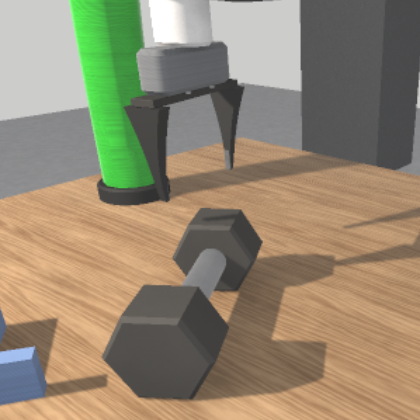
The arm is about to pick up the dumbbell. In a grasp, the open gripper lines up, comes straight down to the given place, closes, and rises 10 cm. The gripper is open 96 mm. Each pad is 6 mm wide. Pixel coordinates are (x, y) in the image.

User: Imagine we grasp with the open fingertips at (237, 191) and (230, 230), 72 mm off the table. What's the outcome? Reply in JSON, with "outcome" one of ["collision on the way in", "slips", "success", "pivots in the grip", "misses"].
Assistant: {"outcome": "misses"}
